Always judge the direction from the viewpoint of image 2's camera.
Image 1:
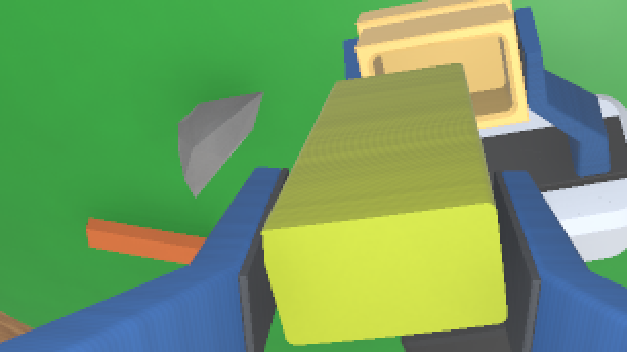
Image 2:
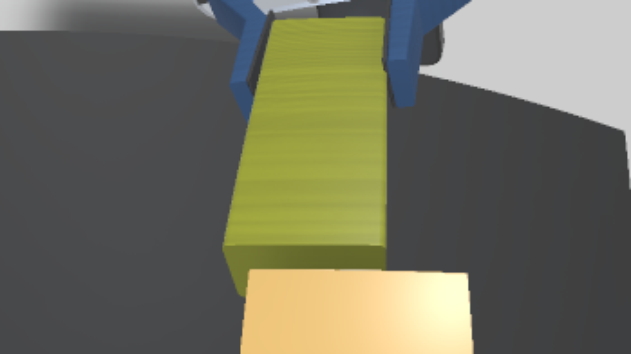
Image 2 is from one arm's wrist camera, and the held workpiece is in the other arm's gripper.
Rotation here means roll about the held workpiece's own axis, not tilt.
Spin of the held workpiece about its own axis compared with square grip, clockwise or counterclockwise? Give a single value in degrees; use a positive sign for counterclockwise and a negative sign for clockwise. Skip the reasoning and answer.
-10
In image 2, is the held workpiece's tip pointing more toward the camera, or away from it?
toward
